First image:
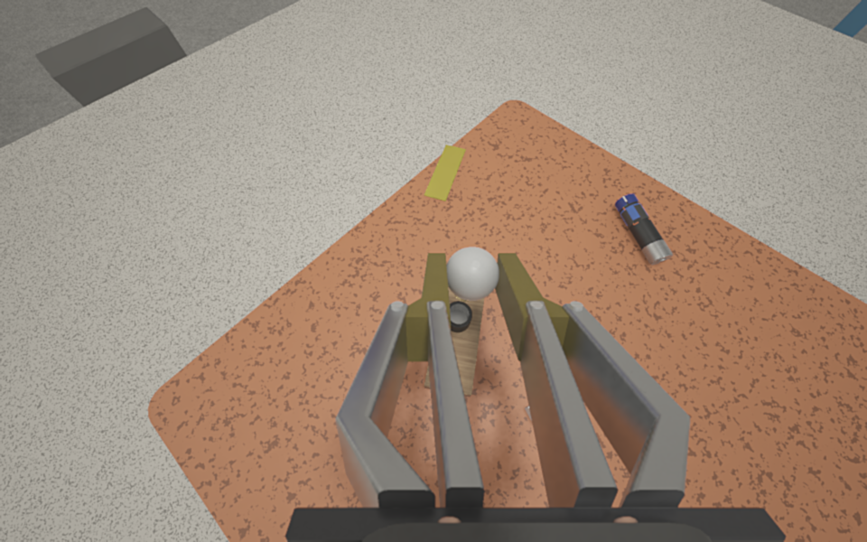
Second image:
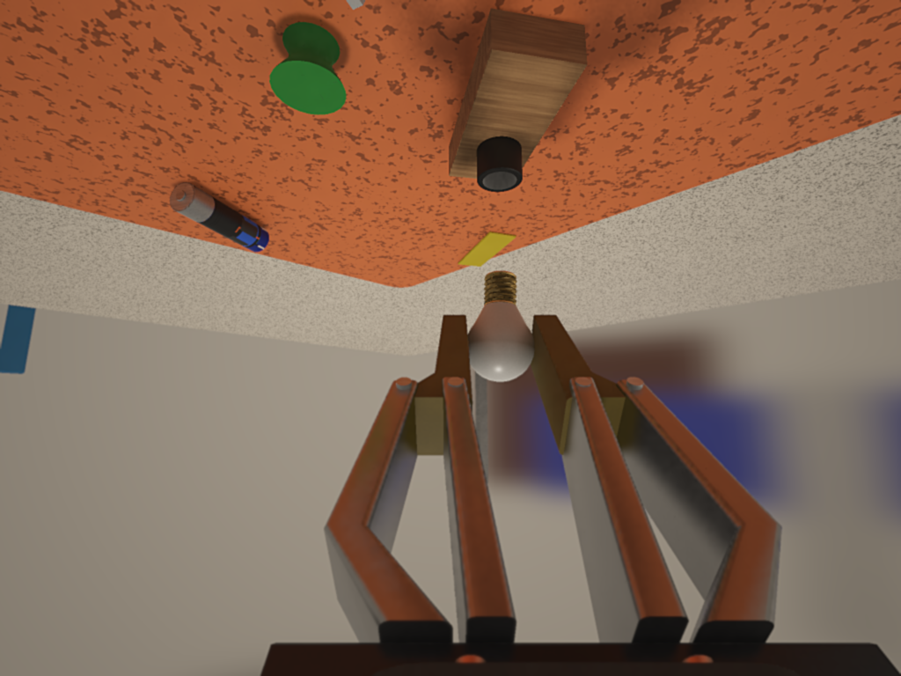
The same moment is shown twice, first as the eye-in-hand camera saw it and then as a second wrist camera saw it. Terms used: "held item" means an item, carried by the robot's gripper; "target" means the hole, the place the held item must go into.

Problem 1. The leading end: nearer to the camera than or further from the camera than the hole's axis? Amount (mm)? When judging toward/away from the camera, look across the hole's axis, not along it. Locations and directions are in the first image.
0.7 mm further
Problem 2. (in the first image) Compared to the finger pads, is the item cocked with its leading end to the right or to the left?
Left
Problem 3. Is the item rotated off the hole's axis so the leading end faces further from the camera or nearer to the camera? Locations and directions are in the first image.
Further
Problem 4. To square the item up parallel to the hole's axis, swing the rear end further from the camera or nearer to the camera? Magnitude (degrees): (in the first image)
4° further
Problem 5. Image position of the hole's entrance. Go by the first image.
(458, 313)
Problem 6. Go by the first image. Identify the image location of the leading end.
(464, 290)
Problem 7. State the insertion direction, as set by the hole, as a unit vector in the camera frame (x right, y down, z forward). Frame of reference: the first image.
[0.00, 0.42, 0.91]
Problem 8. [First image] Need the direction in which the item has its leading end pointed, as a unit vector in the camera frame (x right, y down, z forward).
[-0.04, 0.34, 0.94]
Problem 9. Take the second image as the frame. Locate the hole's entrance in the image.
(499, 181)
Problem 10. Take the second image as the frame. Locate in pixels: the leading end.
(500, 276)
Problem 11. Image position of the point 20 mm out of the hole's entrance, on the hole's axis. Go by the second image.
(500, 223)
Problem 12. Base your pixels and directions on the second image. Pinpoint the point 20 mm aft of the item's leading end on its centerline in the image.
(500, 321)
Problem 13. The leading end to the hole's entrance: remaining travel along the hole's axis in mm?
44.0 mm
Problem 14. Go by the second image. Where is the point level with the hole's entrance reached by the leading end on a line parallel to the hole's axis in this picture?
(498, 181)
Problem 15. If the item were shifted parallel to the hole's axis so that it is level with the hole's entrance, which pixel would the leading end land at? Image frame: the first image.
(459, 313)
